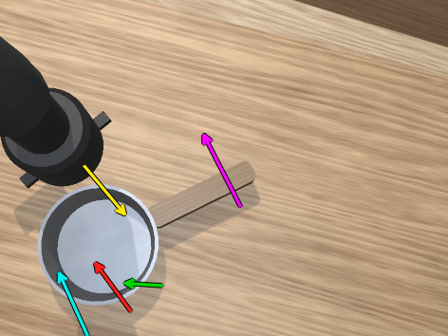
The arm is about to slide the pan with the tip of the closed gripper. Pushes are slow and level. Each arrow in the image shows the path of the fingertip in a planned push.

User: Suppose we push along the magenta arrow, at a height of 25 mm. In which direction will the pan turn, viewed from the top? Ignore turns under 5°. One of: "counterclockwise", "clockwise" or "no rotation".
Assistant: counterclockwise
